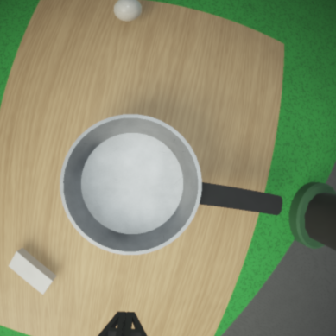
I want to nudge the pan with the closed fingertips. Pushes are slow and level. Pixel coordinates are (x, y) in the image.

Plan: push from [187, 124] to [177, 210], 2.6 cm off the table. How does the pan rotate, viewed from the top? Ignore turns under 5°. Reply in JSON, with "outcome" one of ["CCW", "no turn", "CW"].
{"outcome": "CW"}
